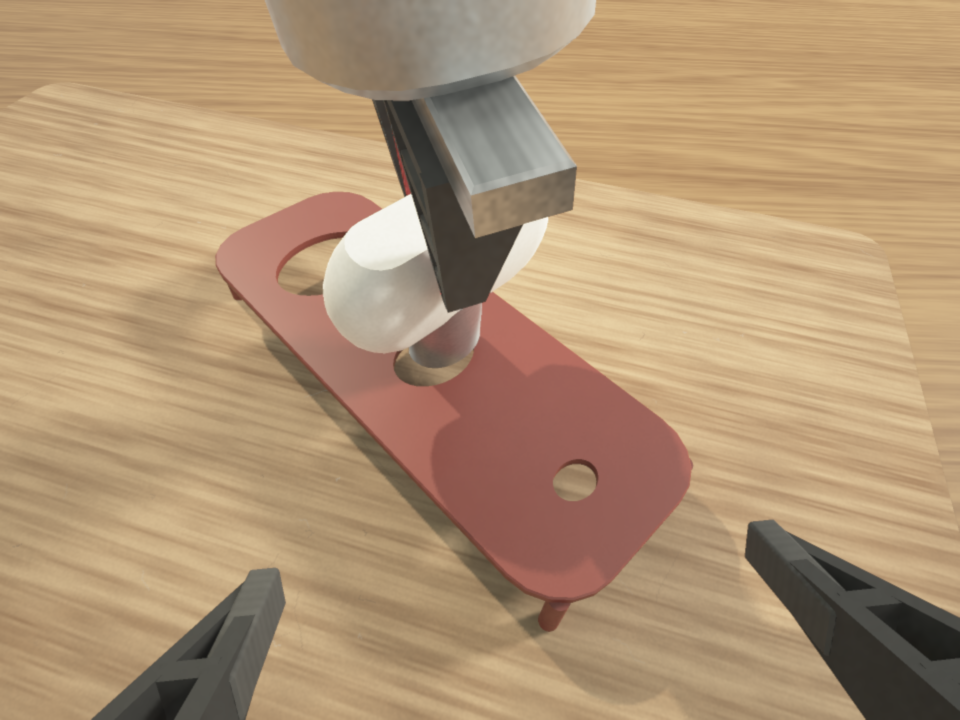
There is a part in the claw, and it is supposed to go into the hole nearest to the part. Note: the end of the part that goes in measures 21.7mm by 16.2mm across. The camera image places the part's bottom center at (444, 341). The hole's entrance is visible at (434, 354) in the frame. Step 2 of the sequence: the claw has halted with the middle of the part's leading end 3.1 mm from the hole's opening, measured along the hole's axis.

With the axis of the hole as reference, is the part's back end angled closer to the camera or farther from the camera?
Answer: closer
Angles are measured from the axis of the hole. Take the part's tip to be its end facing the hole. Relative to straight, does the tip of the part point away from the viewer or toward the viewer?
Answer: away
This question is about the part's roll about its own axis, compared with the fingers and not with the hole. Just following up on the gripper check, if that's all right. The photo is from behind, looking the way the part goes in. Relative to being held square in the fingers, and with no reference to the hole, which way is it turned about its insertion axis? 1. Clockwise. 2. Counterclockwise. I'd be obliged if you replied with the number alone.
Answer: 2
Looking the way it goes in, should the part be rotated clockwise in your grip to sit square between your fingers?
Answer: Yes
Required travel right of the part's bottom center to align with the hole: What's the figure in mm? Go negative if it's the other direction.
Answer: -3.1
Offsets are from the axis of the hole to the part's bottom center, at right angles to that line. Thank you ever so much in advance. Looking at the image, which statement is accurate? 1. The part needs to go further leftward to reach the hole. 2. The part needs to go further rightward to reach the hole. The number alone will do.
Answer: 1
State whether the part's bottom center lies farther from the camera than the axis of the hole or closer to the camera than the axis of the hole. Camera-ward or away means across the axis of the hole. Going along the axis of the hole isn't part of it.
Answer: farther
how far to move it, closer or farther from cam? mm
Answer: closer, 2.3 mm
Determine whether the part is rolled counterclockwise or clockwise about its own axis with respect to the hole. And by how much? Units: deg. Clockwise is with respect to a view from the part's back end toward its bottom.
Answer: clockwise, 2 deg
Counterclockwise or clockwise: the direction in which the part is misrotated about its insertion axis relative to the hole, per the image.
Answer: clockwise
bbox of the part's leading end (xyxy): [410, 315, 477, 368]
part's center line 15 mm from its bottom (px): (444, 308)
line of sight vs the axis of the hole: 39 deg
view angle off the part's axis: 33 deg
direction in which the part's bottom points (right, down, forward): [-0.05, 0.51, 0.86]
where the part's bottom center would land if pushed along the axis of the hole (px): (444, 348)
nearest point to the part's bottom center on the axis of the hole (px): (433, 347)
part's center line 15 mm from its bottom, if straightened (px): (443, 303)
